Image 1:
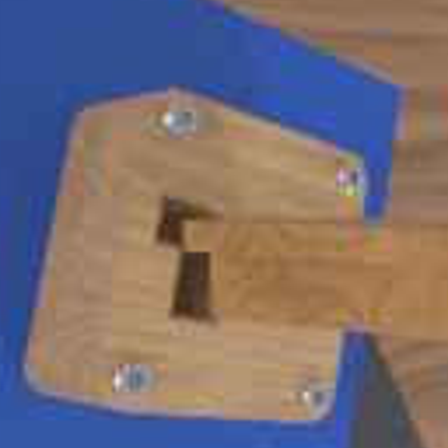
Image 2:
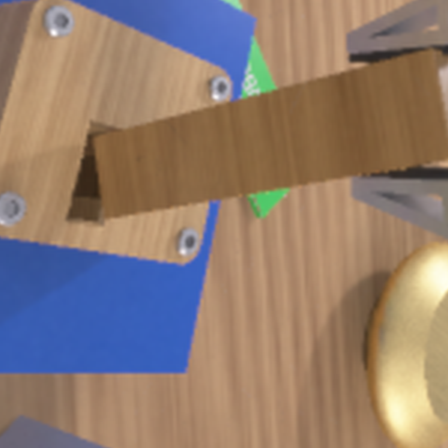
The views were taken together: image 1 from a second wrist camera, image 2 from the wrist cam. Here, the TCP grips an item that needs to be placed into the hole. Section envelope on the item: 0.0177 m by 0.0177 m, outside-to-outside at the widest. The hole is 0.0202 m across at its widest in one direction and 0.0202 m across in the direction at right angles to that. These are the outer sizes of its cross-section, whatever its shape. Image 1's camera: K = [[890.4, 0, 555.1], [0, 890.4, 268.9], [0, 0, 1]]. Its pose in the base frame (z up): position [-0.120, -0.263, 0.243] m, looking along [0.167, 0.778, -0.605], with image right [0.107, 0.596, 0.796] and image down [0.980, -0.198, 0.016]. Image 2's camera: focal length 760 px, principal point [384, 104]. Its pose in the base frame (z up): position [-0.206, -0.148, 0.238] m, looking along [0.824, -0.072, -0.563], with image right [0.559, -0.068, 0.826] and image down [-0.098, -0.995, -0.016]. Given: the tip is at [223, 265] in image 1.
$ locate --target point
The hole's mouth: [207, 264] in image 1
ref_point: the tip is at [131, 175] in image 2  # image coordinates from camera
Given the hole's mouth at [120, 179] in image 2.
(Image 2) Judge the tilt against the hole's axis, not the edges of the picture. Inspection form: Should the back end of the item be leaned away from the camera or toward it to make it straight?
The back end should be leaned 2° toward the camera.
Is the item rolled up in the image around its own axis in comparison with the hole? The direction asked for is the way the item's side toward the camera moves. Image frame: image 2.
no
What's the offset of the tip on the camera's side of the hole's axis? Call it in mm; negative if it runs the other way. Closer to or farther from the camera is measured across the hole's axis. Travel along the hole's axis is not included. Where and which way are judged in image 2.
0
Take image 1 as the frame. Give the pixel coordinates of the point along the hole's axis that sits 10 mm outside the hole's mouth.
[239, 265]
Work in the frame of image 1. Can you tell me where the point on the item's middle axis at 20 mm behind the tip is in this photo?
[307, 271]
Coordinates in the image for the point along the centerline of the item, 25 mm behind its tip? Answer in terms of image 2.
[212, 157]
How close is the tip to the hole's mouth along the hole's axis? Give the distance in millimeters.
3 mm
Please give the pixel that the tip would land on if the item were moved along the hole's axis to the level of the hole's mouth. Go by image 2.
[121, 174]
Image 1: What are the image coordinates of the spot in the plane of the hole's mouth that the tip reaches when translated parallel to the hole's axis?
[213, 265]
